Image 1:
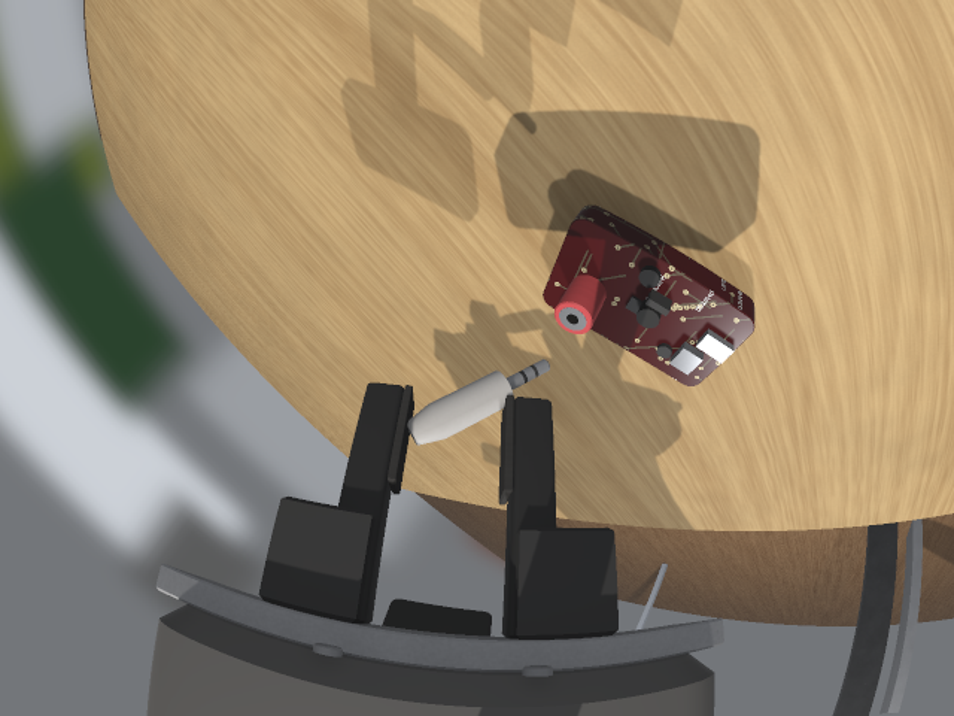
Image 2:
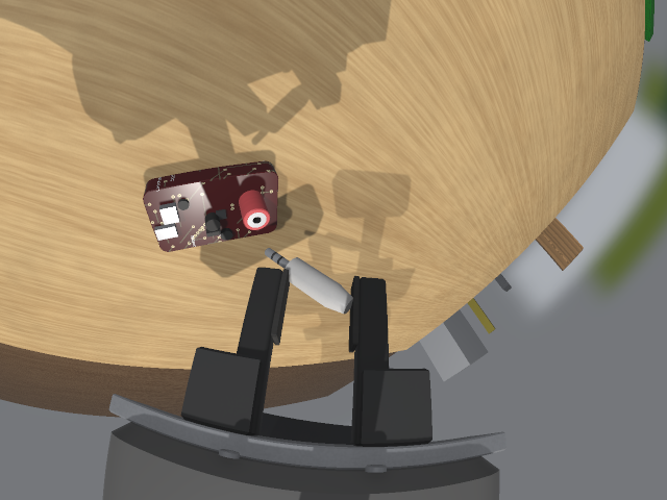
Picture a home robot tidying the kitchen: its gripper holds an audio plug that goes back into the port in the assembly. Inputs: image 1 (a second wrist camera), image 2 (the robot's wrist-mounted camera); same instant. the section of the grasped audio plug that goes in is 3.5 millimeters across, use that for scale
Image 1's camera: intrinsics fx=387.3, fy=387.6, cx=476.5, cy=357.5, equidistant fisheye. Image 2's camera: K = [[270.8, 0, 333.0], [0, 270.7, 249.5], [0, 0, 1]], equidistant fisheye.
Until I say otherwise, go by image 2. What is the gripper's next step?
Tilt the audio plug's back end 29.2° left, pivoting on its tip. Then slide it straight in.
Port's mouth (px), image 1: [572, 319]
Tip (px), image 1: [547, 364]
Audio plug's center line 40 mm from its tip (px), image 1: [412, 433]
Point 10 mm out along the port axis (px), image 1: [560, 341]
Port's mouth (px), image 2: [257, 220]
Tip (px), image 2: [267, 251]
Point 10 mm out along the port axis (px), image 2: [261, 235]
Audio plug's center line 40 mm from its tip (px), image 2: [348, 306]
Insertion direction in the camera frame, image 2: [-0.39, -0.71, 0.59]
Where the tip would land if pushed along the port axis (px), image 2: [257, 220]
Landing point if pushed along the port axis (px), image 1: [572, 319]
